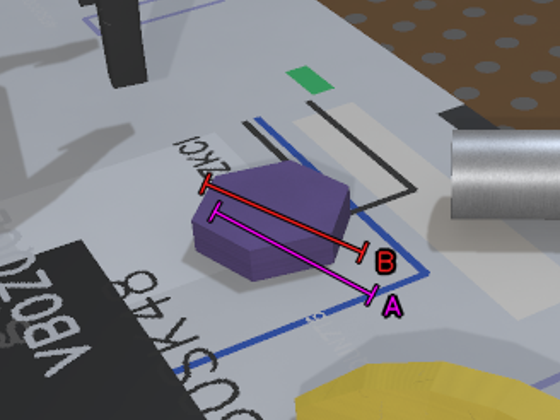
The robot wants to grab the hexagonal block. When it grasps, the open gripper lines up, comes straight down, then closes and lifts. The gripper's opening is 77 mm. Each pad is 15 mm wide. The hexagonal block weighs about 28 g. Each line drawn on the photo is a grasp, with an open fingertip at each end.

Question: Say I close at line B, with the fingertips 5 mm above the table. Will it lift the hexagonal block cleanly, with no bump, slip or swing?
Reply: Yes
